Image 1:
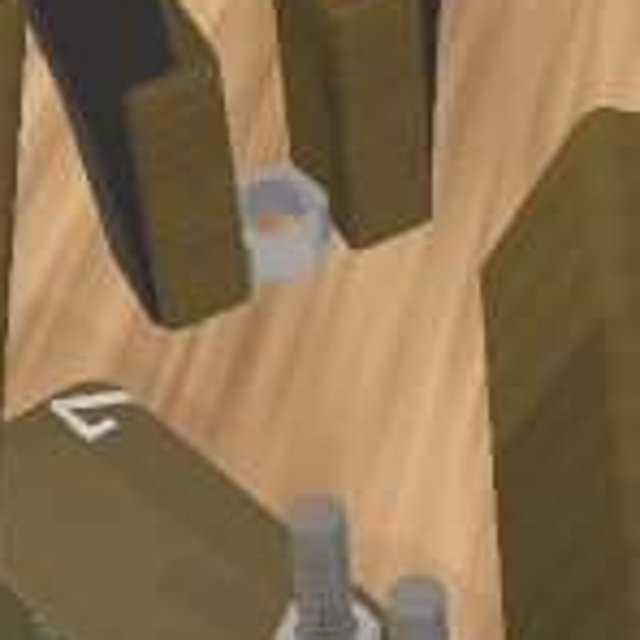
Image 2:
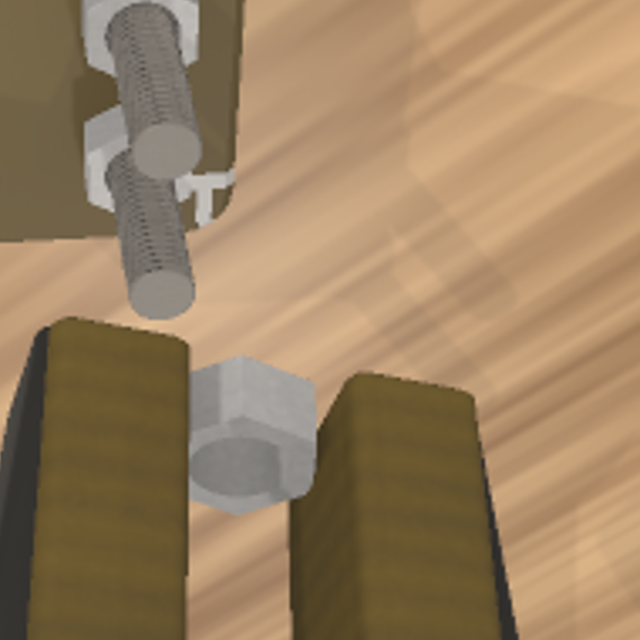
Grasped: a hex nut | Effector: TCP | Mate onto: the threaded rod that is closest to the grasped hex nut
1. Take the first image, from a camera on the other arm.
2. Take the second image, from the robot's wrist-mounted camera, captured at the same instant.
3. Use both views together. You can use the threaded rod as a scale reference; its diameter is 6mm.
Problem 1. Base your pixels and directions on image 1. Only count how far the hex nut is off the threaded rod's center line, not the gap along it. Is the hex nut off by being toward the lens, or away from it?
Away from the lens, 3.4 mm.
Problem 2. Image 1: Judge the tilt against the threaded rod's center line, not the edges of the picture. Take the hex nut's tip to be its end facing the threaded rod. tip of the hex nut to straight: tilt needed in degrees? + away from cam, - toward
-12°
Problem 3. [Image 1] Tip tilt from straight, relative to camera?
12° away from the camera.
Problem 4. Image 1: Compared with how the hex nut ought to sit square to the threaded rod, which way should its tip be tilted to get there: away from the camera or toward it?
Toward it
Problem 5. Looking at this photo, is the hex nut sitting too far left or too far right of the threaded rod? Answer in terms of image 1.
It's sitting too far left.
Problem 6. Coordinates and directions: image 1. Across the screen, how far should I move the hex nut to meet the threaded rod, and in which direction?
1.7 mm to the right
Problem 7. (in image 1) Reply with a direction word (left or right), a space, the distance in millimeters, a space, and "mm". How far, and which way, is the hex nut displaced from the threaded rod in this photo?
left 1.7 mm
